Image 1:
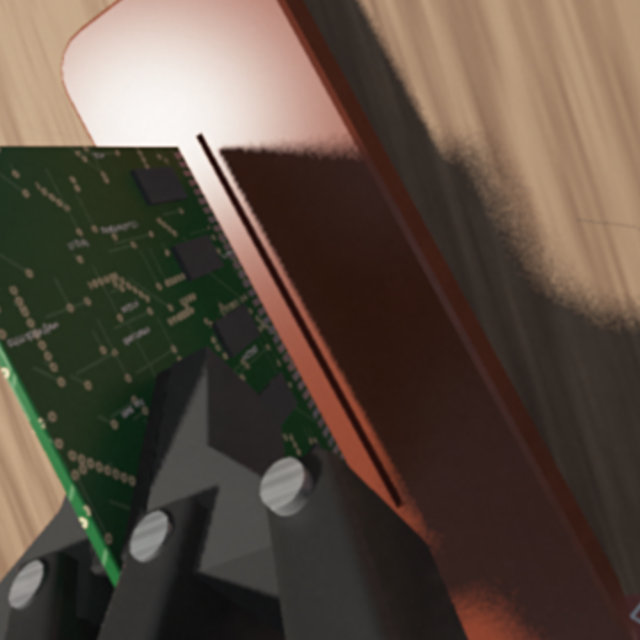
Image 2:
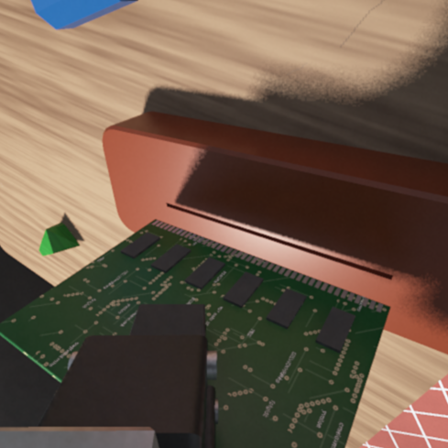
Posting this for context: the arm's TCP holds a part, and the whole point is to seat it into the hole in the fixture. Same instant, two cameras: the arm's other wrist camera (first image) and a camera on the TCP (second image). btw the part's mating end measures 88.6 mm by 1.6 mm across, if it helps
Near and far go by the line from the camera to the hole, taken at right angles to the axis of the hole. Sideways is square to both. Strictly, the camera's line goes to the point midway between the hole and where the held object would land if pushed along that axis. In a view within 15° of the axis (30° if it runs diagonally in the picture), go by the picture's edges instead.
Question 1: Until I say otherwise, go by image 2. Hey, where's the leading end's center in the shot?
(253, 256)
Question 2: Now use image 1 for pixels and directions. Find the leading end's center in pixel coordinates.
(282, 347)
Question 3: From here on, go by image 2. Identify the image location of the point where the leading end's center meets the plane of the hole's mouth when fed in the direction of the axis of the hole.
(266, 241)
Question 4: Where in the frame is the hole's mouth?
(262, 235)
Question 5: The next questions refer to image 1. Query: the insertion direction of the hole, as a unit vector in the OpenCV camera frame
[0.30, -0.16, 0.94]
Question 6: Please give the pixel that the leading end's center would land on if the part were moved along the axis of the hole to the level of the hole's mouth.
(297, 332)
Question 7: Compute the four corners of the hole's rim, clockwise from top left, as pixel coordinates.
(198, 143), (205, 139), (400, 497), (392, 500)
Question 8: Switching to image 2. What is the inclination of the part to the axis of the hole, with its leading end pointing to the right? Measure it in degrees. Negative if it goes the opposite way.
1
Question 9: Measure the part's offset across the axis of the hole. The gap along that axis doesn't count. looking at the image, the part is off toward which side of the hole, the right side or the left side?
the right side
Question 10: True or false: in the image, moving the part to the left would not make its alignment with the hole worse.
True
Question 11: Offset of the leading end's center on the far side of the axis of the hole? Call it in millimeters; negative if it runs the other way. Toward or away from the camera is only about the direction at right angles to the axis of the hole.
1
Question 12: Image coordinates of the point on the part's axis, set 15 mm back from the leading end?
(230, 282)
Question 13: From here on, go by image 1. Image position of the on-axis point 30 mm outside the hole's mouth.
(251, 368)
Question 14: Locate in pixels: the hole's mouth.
(299, 320)
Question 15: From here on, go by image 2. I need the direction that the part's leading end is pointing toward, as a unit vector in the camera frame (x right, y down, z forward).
[0.54, -0.50, 0.67]
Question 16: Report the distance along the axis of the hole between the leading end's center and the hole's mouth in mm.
11 mm
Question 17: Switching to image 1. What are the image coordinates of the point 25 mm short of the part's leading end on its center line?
(236, 392)
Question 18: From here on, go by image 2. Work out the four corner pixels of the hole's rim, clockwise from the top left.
(169, 203), (386, 273), (385, 278), (170, 207)
